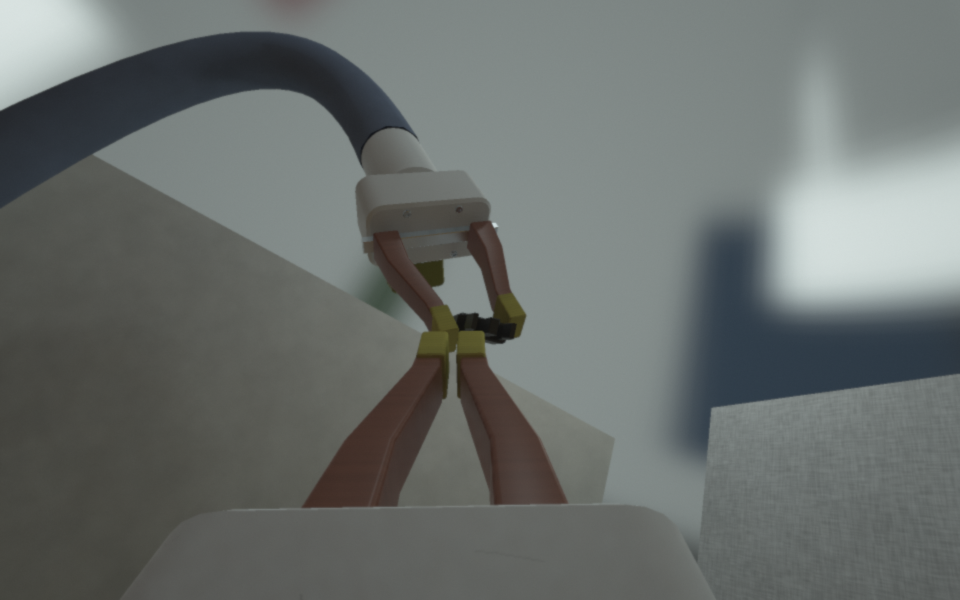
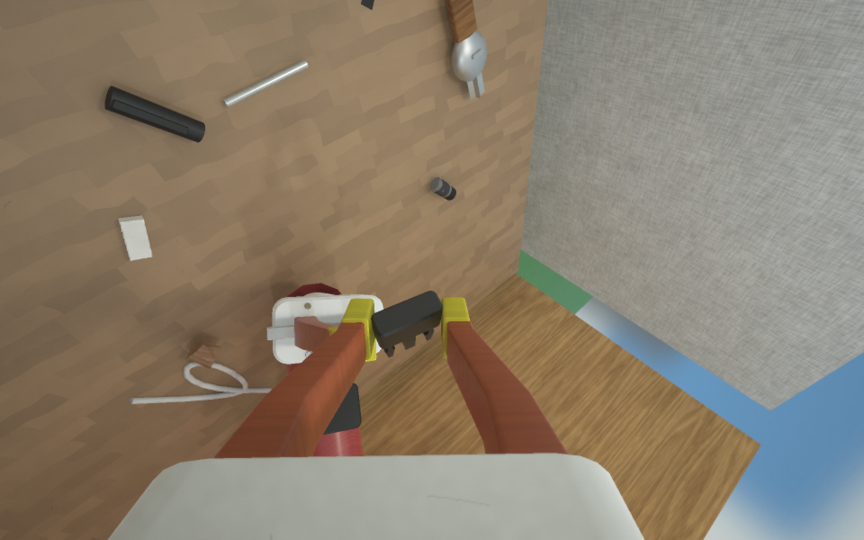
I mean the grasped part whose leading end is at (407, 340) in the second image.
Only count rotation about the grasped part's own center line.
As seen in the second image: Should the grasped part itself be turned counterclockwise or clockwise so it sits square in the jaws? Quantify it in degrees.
clockwise, 25°
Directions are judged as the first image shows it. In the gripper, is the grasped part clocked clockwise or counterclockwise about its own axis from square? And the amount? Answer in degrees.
clockwise, 25°
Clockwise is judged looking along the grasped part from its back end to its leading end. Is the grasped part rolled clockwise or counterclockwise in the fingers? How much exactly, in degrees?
counterclockwise, 25°
